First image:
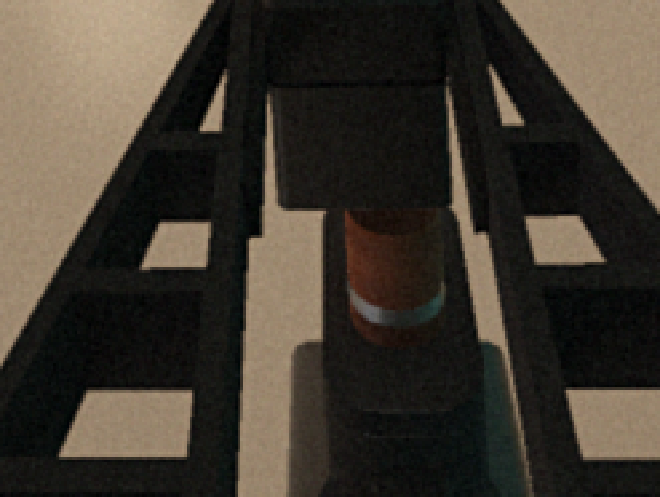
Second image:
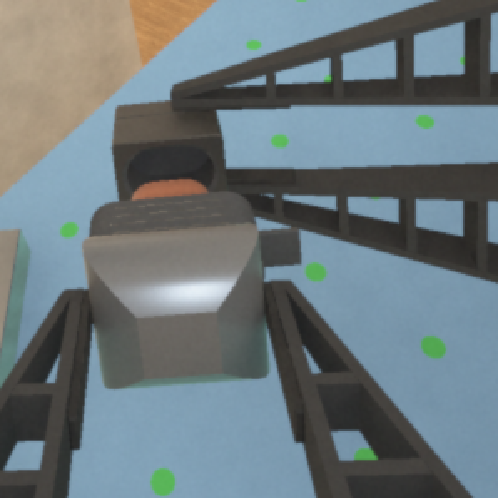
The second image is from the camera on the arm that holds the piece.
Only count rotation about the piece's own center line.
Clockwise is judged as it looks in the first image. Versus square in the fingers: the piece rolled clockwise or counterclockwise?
Clockwise
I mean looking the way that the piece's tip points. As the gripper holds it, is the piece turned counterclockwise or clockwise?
Counterclockwise
